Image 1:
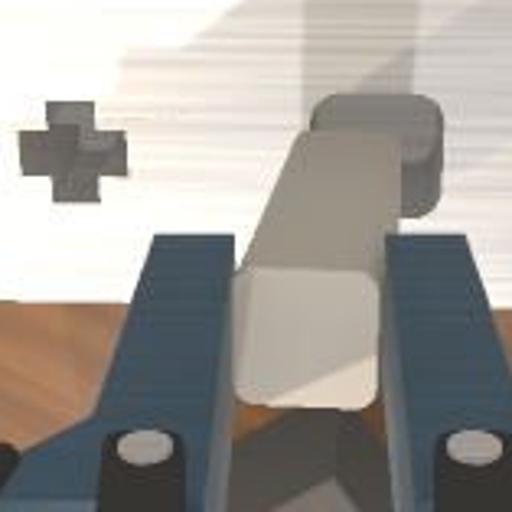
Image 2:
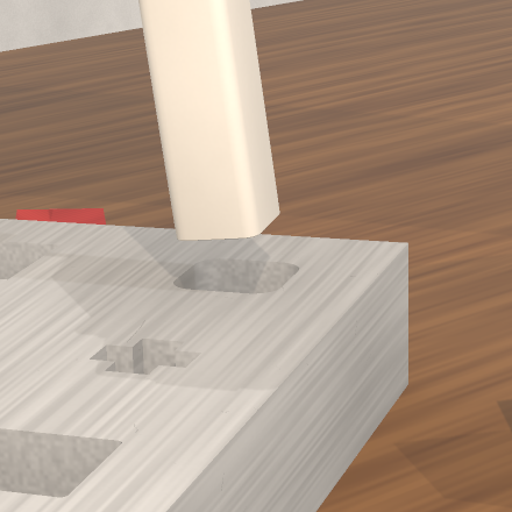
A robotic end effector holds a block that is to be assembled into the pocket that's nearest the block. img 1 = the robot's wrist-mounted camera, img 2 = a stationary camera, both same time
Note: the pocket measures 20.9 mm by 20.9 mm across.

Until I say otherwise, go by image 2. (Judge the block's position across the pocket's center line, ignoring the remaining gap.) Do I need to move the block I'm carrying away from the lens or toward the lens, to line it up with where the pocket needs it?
I need to move it away from the lens.
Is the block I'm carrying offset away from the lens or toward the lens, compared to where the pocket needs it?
It's offset toward the lens.
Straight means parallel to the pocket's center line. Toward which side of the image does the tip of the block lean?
Right
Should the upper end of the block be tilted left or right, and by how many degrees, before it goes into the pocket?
Right, 7 degrees
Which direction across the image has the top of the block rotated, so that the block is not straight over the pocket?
Left
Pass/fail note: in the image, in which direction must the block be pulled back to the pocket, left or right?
Right
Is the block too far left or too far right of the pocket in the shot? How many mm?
Left, 1.2 mm
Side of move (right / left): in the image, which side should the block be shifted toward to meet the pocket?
Right
